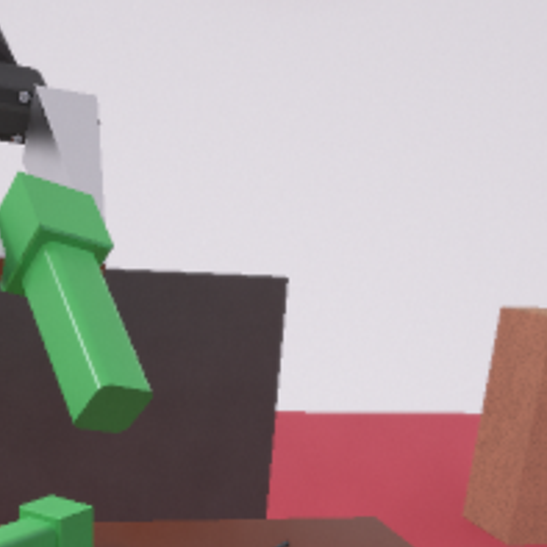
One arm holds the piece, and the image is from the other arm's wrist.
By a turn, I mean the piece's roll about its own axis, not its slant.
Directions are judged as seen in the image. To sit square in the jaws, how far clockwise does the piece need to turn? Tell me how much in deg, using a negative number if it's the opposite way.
-15

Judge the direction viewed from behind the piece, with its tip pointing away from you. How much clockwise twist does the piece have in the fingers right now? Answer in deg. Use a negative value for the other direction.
-15

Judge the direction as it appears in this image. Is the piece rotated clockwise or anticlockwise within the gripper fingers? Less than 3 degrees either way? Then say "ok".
Clockwise
